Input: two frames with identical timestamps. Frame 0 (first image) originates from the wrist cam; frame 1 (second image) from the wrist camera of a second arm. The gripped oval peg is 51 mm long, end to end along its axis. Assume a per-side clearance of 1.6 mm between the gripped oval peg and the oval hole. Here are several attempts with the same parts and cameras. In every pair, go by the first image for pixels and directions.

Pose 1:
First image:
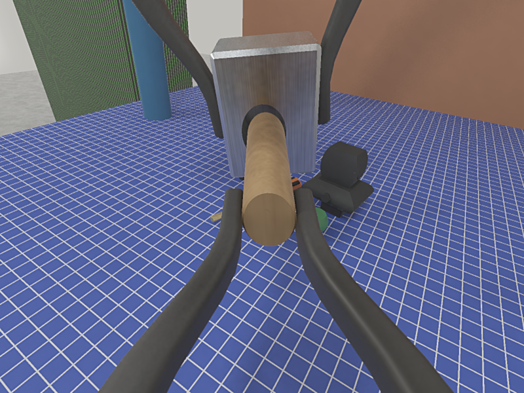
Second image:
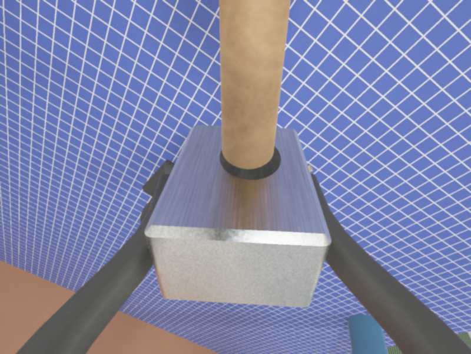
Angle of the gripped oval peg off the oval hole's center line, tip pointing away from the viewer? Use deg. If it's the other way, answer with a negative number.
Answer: 0.0
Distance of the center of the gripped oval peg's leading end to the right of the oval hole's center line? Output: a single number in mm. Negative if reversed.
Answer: 0.9
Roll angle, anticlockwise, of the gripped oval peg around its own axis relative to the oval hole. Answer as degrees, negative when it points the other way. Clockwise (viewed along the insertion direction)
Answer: 0.0
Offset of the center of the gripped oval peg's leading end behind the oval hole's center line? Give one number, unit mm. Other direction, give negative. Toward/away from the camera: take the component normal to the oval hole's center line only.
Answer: 1.0

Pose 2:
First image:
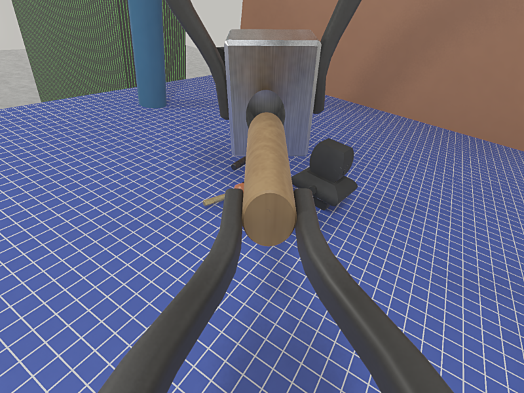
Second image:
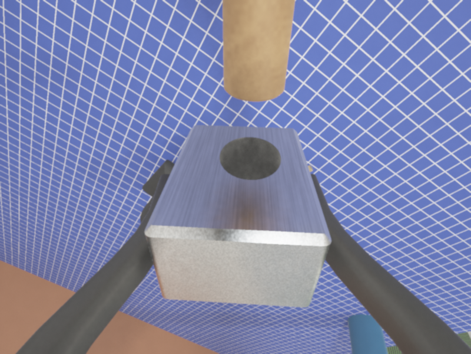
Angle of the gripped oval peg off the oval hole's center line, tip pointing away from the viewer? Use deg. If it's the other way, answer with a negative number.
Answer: 0.0
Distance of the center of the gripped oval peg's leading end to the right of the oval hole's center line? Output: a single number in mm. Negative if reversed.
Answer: 0.0
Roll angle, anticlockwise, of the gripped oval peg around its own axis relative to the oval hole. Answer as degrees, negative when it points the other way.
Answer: 0.0
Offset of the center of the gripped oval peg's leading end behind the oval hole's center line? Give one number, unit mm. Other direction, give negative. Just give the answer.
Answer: 0.0

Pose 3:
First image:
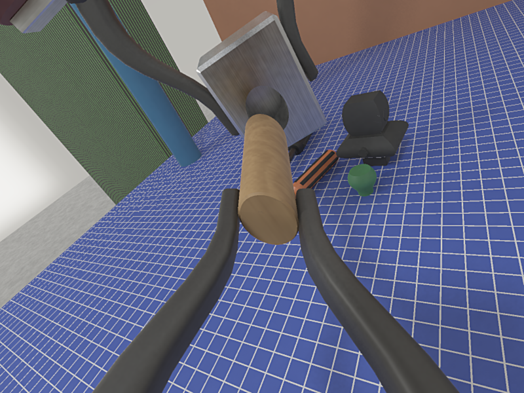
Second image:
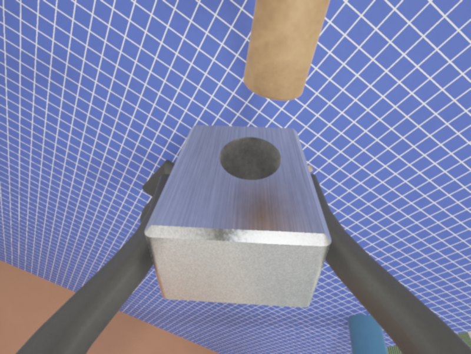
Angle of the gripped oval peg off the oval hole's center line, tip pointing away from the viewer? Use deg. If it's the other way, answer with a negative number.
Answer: -1.0
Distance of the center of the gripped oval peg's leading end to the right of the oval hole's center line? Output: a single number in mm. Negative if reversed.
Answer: -4.5
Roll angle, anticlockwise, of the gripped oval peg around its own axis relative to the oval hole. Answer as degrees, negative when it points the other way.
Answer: -0.9
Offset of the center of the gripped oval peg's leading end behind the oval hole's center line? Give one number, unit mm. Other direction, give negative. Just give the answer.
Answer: 2.2
